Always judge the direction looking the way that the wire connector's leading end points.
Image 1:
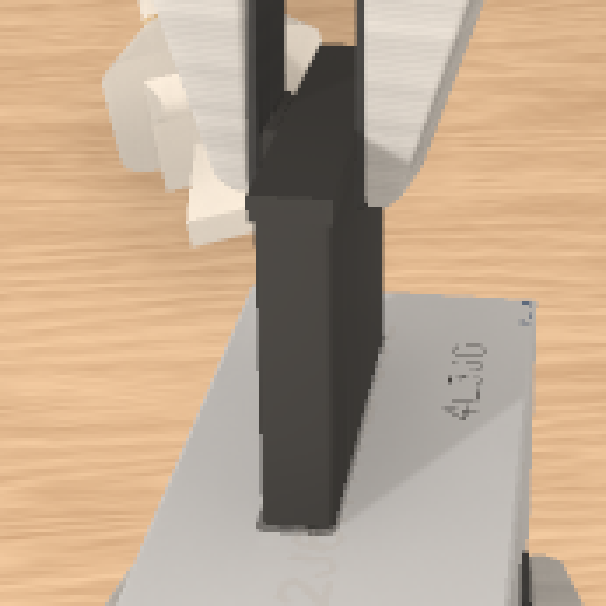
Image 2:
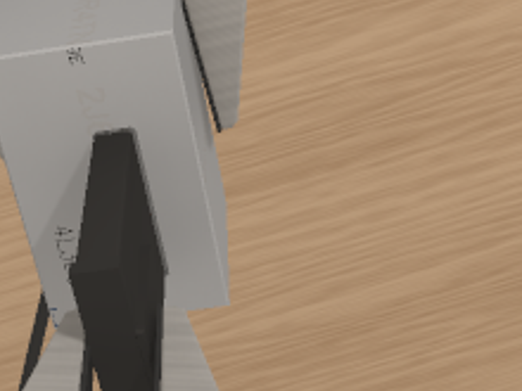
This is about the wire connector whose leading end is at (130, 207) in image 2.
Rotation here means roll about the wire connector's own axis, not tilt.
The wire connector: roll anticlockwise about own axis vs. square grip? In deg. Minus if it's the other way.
9
